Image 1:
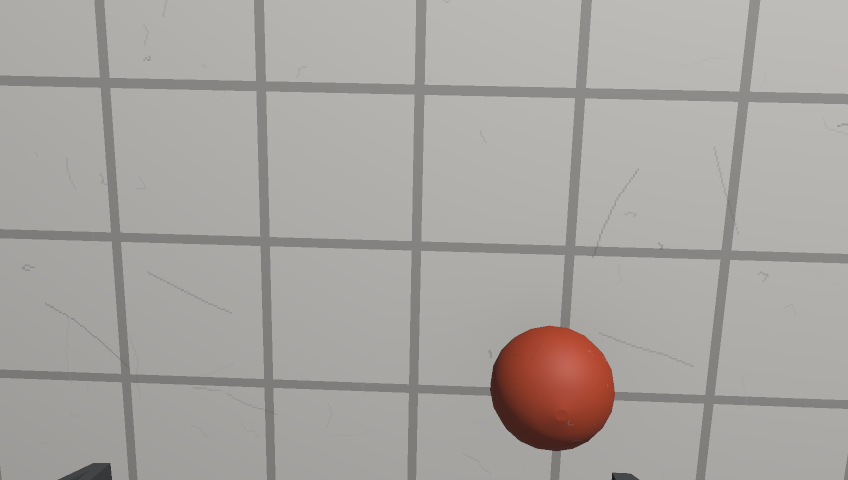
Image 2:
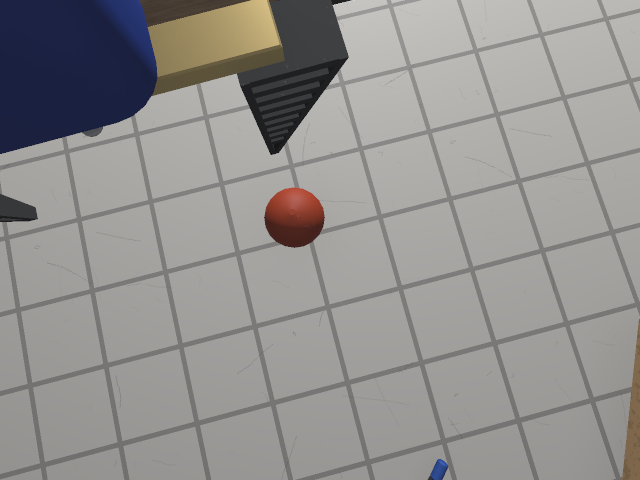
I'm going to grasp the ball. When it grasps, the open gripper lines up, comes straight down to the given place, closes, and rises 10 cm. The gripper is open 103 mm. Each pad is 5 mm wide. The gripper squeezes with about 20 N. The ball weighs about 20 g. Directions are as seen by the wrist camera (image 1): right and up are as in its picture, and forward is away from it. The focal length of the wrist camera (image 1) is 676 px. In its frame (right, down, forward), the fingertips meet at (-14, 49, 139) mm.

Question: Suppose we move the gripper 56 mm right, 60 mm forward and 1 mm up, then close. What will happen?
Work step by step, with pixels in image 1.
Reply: Open fingertips: (394, 402) and (746, 407)
Their height above the table: 43 mm
Way in: clear.
Between the pads: nothing. They close 3 mm short of it.
Answer: The fingers miss it, and close on air.

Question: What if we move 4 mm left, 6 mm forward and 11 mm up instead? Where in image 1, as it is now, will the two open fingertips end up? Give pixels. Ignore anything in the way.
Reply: (105, 413) and (582, 421)
